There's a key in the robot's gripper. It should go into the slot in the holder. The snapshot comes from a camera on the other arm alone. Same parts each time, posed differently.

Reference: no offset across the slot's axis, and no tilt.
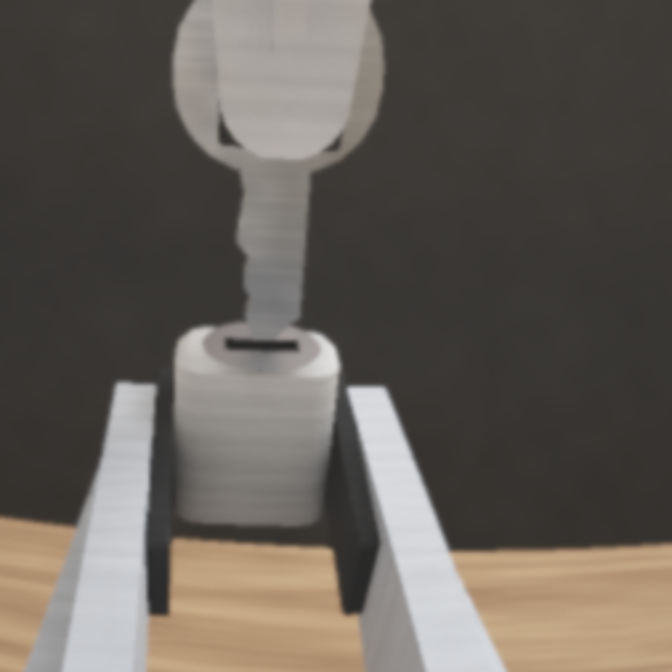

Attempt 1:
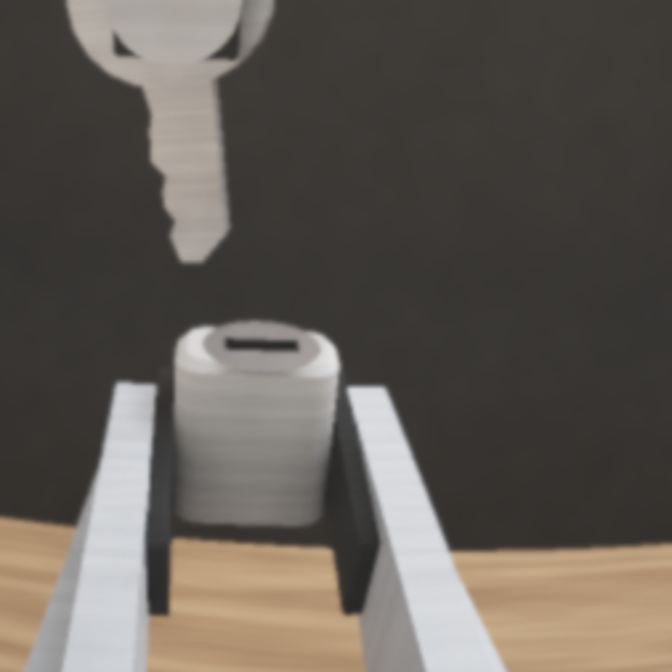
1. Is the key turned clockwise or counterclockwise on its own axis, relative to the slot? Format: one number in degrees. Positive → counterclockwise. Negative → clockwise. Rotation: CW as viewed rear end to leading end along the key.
-10
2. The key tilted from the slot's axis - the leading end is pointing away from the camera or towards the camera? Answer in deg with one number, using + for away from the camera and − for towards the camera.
-1
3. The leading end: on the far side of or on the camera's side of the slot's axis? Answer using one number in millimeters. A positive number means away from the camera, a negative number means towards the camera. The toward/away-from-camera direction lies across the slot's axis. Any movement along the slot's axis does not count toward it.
0.1
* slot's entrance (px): [261, 345]

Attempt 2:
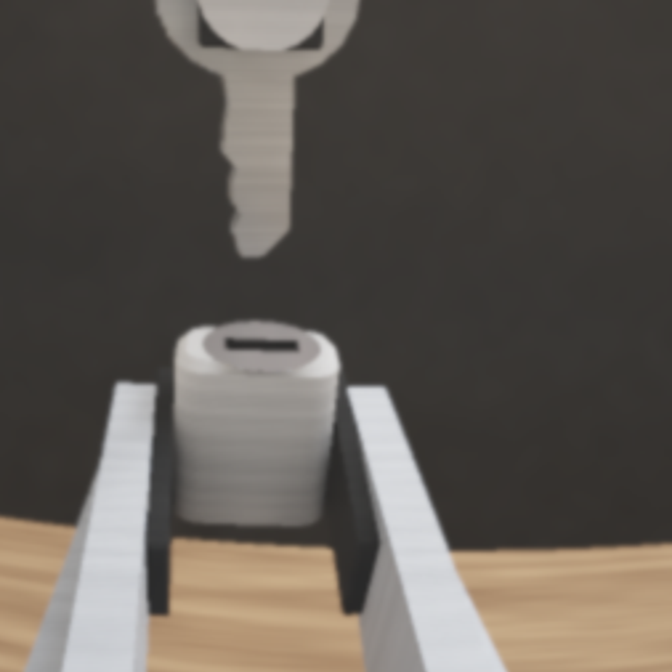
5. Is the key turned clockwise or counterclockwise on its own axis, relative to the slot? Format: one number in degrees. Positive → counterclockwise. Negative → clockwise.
9
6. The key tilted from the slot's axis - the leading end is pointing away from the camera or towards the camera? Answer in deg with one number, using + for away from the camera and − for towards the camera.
-3
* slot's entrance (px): [261, 345]
